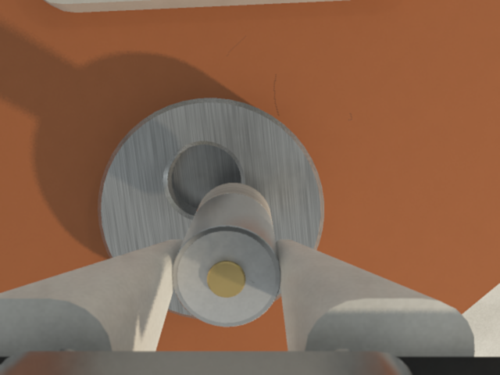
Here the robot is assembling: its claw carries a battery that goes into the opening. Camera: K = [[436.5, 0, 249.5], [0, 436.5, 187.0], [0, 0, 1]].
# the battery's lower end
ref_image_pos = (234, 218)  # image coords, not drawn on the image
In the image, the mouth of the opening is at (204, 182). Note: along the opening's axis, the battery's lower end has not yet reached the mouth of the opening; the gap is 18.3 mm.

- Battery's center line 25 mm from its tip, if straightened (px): (232, 237)
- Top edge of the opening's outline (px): (203, 144)
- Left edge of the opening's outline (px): (166, 182)
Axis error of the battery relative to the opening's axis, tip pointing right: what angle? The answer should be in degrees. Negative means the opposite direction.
1
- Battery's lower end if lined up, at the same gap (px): (199, 189)
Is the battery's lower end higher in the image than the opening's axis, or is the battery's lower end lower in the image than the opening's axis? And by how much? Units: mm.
10.6 mm lower
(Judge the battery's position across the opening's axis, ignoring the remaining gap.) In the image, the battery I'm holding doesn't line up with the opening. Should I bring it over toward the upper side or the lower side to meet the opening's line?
upper
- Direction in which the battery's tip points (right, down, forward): [0.00, -0.21, 0.98]
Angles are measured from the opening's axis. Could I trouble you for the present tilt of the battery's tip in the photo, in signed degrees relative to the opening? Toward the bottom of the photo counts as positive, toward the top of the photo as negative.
-4°
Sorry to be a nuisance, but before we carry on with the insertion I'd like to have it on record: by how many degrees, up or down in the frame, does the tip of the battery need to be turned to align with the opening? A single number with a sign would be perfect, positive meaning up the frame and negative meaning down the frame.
-4°
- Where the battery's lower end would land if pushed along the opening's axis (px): (234, 208)
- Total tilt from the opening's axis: 4 degrees
